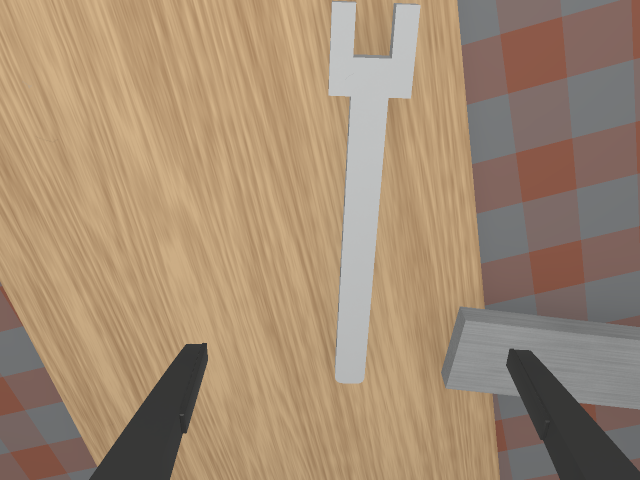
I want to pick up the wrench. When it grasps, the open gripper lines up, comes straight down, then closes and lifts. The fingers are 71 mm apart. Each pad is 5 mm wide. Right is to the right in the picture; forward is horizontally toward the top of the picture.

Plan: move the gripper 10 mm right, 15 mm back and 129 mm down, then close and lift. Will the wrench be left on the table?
No

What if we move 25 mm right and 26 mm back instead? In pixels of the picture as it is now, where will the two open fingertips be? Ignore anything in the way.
[315, 433] and [591, 438]

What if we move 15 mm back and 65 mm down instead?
[246, 271] and [447, 275]

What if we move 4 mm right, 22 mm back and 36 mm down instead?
[248, 339] and [476, 343]

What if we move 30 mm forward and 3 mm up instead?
[192, 240] and [532, 247]

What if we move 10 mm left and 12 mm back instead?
[169, 390] and [458, 395]

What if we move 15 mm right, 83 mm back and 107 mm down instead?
[297, 353] and [447, 356]

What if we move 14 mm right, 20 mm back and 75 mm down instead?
[286, 272] and [477, 275]
